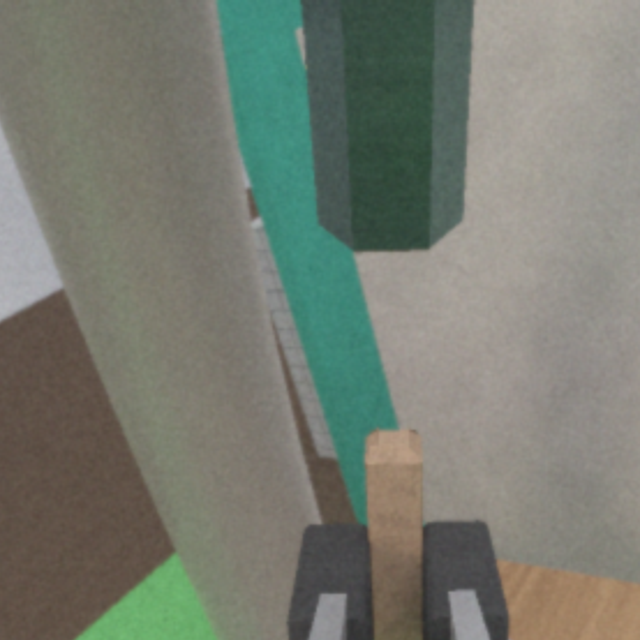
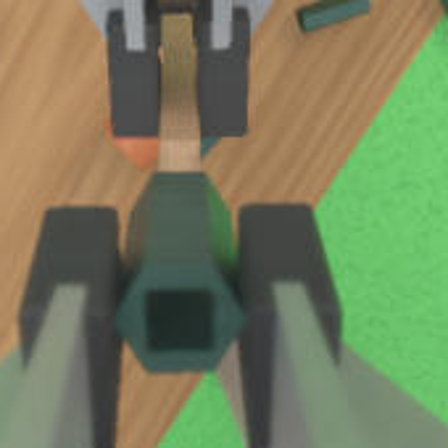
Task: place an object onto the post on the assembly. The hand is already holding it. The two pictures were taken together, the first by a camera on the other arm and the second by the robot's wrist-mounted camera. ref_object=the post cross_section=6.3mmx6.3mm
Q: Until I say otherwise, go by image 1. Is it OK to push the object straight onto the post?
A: Not yet. Swing the object's back end 9 degrees to the far side, pivoting on its leading end. Move the object 4 mm to the far side. Then push it straight on.
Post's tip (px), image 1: (393,437)
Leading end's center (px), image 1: (390,225)
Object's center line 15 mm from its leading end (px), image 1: (387,34)
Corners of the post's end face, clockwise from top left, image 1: (370,427), (416,426), (417,448), (370,449)
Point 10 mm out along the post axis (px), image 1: (391,352)
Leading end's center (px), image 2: (180,212)
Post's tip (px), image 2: (180,164)
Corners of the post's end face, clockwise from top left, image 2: (162,149), (196,148), (197,179), (163,179)
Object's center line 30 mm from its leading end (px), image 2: (179,312)
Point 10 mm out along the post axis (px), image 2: (180,193)
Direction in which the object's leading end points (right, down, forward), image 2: [0.02, -0.32, 0.95]
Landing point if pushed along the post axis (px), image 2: (178,139)
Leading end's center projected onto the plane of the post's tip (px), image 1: (395,456)
